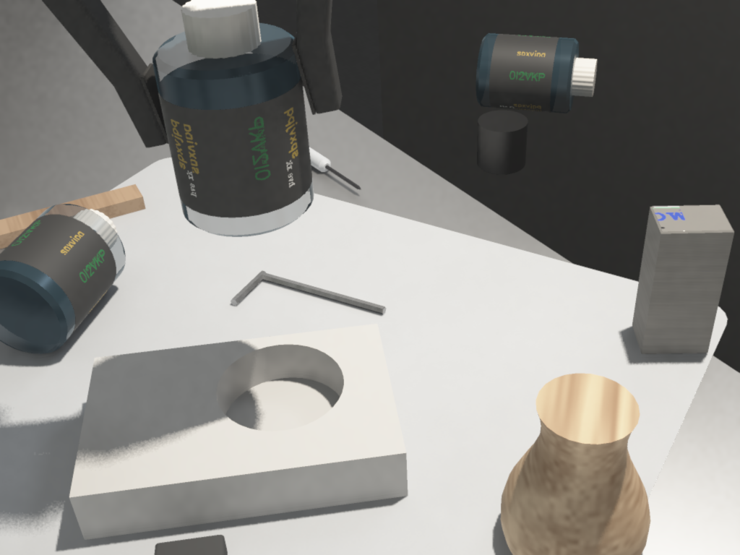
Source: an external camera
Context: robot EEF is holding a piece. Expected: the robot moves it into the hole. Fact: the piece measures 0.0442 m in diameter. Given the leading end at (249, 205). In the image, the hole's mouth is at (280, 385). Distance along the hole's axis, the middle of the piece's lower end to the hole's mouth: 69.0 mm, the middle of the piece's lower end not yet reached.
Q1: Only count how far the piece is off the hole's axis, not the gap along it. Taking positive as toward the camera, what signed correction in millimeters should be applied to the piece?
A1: +14.8 mm

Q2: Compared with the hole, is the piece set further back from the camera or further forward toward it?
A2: Further back

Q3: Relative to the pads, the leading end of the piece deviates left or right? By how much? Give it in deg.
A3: 10 degrees left

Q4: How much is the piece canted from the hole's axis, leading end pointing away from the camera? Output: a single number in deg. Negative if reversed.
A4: -1

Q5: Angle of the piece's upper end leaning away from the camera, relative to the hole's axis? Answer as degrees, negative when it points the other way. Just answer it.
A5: 1

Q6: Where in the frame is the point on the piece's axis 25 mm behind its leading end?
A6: (239, 137)

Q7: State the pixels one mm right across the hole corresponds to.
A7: 2.7

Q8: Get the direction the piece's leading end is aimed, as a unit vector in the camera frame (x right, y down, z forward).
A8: [0.05, 0.82, 0.57]

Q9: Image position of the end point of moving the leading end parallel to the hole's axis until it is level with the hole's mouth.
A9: (272, 360)
